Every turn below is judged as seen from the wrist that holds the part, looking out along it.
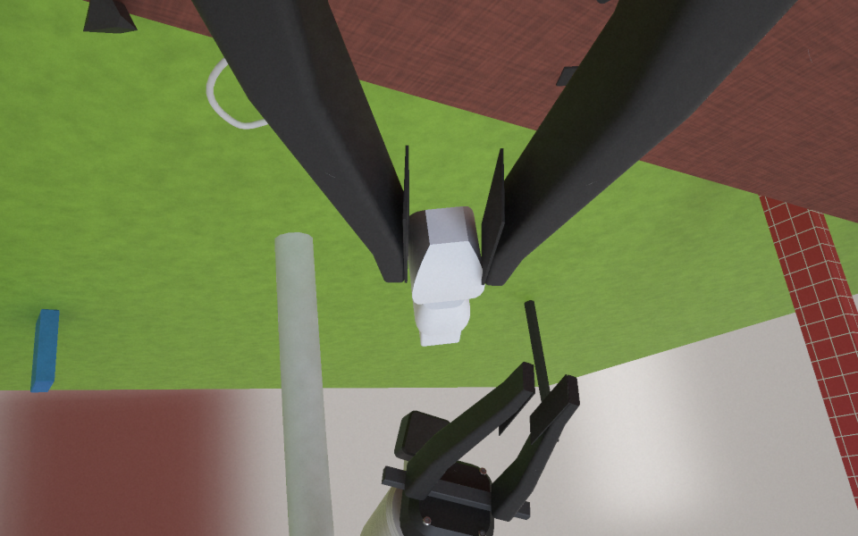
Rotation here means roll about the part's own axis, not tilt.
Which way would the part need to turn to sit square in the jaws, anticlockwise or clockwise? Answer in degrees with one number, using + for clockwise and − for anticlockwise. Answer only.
+8
